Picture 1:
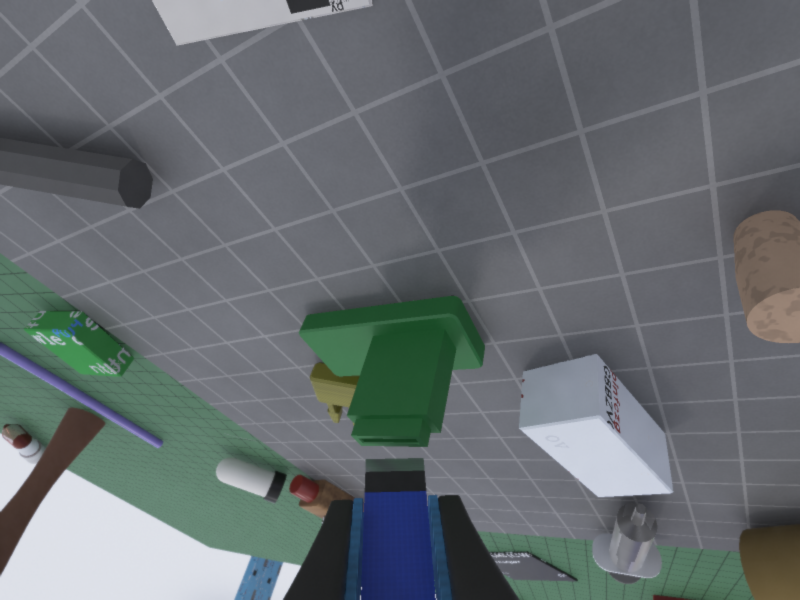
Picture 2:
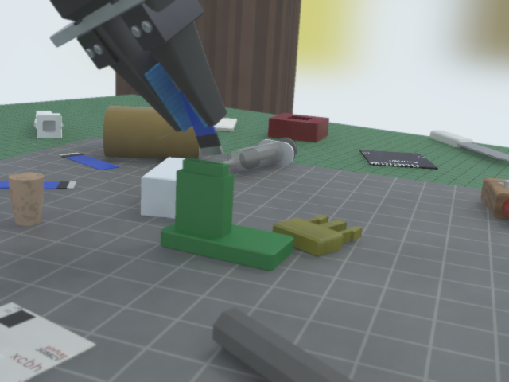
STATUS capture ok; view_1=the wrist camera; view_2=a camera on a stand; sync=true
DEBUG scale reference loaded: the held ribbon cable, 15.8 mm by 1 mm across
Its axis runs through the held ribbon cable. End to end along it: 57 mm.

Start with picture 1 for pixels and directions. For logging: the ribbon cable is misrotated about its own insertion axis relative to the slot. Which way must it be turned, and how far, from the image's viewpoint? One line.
counterclockwise 24.8 degrees

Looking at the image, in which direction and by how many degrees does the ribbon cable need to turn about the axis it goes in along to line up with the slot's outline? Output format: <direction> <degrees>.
counterclockwise 24.8

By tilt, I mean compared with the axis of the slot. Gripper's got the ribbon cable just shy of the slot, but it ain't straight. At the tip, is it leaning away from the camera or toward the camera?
Away

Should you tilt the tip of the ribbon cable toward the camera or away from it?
toward

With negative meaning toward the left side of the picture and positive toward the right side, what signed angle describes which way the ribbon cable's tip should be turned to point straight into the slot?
+12.5°

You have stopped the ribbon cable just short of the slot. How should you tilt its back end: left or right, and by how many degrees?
Left, 12.5°

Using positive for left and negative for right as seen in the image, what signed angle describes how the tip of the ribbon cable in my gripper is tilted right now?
12.5°

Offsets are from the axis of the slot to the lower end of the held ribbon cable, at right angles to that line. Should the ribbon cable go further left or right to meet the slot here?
left

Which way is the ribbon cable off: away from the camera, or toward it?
away

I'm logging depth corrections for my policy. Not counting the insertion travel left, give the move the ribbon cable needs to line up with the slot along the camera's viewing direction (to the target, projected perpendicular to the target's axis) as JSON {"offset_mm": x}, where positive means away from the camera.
{"offset_mm": -5.5}

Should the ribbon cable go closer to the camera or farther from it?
Closer
